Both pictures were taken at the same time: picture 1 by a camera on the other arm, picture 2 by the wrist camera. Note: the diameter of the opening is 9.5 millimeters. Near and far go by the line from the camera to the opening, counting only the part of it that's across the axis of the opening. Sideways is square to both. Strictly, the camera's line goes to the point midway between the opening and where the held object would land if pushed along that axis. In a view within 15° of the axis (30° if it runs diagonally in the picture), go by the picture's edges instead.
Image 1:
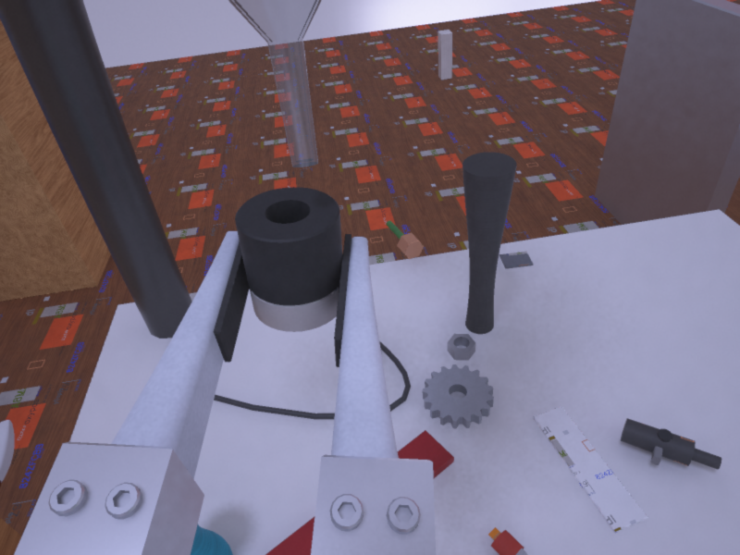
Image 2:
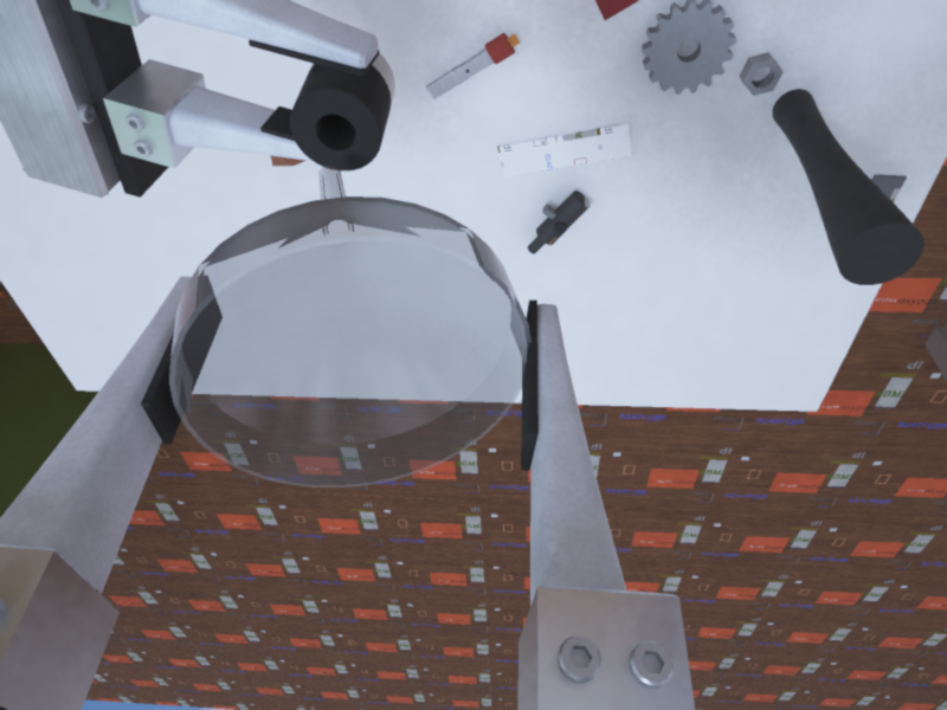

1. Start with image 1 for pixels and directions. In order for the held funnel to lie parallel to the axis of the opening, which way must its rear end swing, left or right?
right
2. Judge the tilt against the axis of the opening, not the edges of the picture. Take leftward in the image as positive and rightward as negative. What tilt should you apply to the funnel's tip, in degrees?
3°
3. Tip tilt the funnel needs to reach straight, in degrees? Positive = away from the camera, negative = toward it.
+16°
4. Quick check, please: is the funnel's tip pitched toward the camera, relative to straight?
Yes
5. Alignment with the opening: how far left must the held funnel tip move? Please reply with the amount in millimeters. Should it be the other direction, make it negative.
4.7
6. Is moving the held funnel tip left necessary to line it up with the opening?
yes
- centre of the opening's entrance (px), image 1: (287, 211)
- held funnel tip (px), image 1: (305, 164)
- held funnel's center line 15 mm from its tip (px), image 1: (292, 84)
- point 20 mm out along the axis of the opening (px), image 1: (275, 118)
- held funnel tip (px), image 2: (329, 175)
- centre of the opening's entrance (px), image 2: (335, 132)
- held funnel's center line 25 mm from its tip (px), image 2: (339, 236)
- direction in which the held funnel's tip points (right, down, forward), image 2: [-0.23, -0.69, 0.68]
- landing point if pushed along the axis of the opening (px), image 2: (338, 150)
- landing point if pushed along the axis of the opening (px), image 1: (310, 210)
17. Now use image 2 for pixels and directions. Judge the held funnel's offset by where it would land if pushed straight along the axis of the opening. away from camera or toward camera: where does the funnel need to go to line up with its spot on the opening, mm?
toward camera, 4.3 mm
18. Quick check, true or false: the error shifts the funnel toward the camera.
False
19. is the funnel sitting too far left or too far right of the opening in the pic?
too far right
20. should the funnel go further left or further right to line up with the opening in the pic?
further left
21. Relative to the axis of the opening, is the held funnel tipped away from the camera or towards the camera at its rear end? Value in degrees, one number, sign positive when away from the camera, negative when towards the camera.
-11
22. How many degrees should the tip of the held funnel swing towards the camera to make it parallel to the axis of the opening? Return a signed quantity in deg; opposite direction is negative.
11
